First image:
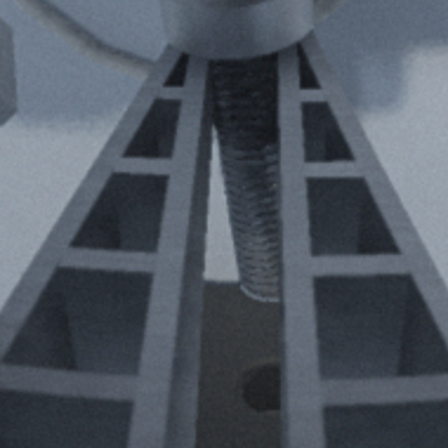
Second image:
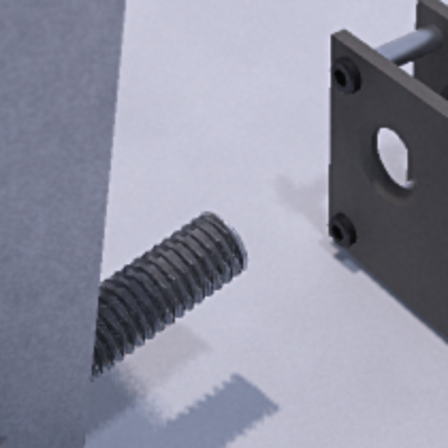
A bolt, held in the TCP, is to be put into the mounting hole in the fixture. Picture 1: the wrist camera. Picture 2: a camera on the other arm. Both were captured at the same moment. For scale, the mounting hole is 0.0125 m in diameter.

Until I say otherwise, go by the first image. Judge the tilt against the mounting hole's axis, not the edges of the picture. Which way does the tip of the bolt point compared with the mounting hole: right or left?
Right

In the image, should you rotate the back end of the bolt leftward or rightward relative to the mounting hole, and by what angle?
Rightward, 6.2°

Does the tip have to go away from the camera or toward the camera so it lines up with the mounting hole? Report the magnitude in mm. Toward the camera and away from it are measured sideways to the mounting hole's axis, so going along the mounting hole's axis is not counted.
Away, 1 mm

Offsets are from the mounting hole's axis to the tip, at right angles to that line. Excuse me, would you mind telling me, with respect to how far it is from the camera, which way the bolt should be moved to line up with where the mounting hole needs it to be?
Farther from the camera

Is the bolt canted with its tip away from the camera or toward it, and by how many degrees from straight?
Tip toward the camera, 5.3°

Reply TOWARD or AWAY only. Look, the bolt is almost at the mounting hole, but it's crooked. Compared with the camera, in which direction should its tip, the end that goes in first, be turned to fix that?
AWAY
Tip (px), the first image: [273, 281]
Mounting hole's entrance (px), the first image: [273, 387]
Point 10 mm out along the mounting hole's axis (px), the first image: [273, 358]
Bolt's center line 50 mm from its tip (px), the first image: [240, 37]
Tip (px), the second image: [225, 240]
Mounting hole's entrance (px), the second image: [386, 163]
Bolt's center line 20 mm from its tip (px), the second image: [124, 311]
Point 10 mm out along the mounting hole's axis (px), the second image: [341, 185]
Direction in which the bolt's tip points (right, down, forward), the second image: [0.65, -0.46, 0.60]
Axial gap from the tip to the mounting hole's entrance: 34 mm
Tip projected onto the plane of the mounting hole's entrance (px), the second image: [387, 159]
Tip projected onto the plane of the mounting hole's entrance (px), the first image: [272, 390]

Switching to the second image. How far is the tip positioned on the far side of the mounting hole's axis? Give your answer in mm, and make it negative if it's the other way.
-1

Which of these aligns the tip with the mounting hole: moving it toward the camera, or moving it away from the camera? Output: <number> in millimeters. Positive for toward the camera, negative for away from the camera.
-1

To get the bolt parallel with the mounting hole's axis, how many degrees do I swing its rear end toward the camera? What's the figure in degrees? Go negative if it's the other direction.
-0.5
